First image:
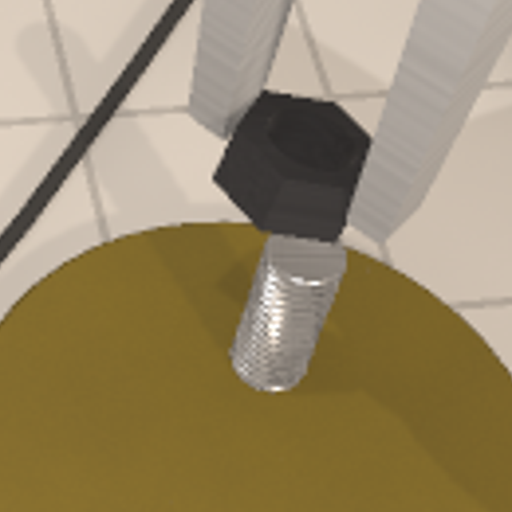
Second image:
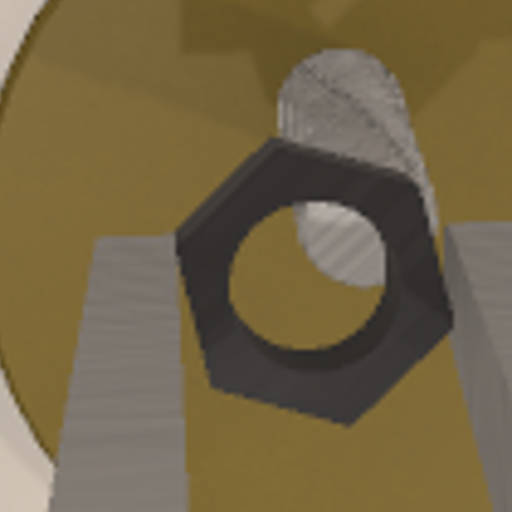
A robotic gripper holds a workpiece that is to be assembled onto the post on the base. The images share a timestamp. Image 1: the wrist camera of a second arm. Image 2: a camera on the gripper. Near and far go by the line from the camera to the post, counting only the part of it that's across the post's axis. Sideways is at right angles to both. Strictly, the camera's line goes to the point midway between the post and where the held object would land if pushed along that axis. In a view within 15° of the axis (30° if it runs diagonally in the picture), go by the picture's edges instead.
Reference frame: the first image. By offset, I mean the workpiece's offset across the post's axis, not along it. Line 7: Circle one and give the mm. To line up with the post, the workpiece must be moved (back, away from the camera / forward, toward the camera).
Forward, toward the camera, 2 mm
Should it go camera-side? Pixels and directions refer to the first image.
Yes.
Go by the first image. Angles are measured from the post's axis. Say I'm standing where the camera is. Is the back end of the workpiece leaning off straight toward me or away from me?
Away
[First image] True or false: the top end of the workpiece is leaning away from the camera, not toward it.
True
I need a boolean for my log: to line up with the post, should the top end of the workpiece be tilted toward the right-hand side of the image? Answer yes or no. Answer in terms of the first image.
no
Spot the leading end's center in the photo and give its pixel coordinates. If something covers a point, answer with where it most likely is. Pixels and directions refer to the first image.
(285, 193)
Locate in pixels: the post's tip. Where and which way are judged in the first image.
(307, 250)
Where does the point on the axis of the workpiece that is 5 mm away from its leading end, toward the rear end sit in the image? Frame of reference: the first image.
(300, 162)
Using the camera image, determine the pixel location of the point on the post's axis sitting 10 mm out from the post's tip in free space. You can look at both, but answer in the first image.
(324, 200)
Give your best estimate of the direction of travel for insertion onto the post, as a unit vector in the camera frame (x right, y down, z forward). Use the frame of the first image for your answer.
[-0.04, 0.61, 0.79]
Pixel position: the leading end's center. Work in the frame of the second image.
(304, 268)
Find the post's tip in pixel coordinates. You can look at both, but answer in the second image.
(368, 225)
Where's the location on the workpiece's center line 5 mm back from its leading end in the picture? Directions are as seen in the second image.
(310, 279)
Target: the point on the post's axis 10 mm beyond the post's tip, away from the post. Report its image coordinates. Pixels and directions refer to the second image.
(382, 284)
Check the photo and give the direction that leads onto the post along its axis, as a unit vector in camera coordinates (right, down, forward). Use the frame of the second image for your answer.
[0.07, -0.36, 0.93]
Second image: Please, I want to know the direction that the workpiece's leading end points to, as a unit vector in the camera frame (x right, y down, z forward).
[0.07, -0.09, 0.99]
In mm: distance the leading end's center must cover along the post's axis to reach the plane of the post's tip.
7 mm
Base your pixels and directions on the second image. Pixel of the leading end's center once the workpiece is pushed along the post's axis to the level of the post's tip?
(297, 228)
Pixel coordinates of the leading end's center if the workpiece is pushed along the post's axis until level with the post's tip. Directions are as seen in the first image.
(273, 228)
